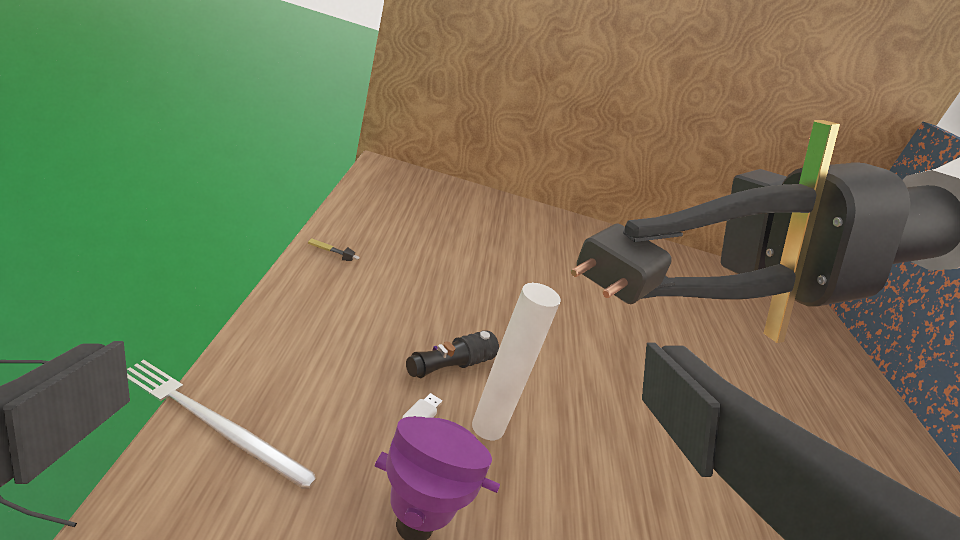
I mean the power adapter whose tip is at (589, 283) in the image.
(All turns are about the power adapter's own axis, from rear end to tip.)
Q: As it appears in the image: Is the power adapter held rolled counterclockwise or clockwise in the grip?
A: clockwise
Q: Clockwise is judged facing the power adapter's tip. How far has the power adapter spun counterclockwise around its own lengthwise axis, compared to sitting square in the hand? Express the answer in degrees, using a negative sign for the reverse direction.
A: -16
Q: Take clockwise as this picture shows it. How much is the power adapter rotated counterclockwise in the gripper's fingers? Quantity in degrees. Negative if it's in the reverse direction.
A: -16
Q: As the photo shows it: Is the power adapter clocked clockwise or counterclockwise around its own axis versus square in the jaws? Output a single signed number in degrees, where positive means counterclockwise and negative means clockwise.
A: -16
